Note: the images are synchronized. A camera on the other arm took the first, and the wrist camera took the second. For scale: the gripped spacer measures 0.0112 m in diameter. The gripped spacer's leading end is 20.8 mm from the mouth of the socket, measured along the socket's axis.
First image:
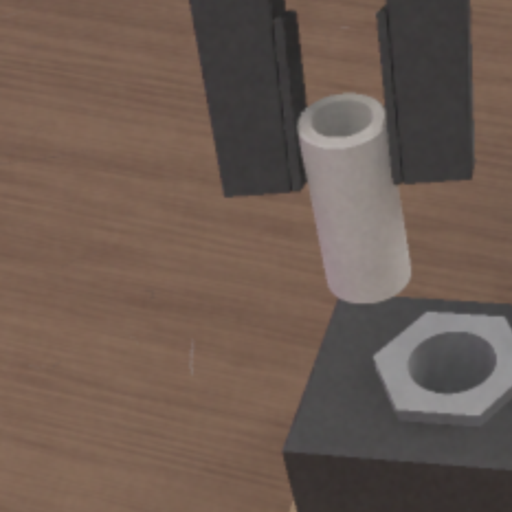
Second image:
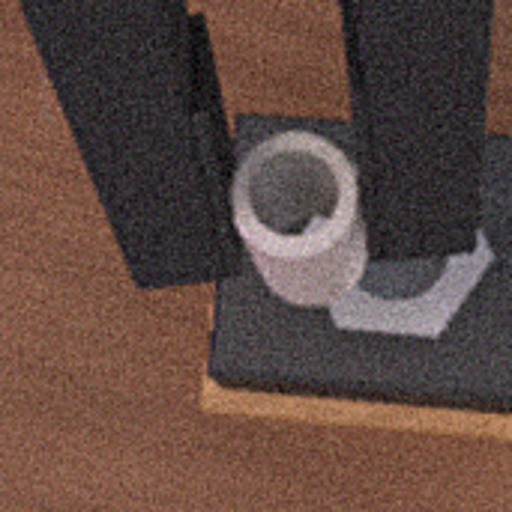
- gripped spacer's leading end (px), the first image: [369, 275]
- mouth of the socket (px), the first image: [452, 362]
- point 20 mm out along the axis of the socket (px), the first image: [437, 256]
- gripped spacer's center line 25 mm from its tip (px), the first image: [342, 123]
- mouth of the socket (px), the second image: [395, 248]
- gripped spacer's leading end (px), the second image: [311, 252]
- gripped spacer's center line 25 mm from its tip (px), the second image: [294, 194]
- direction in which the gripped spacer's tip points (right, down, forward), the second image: [0.03, 0.05, 1.00]
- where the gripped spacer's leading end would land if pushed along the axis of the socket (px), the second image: [322, 287]
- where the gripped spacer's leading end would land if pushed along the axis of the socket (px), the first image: [388, 385]

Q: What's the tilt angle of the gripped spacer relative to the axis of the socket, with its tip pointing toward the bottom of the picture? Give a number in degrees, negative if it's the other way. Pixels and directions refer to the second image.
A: 0

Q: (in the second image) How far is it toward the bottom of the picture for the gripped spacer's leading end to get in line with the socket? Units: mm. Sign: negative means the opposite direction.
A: -5

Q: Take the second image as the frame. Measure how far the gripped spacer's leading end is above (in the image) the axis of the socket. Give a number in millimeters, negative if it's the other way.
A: -5
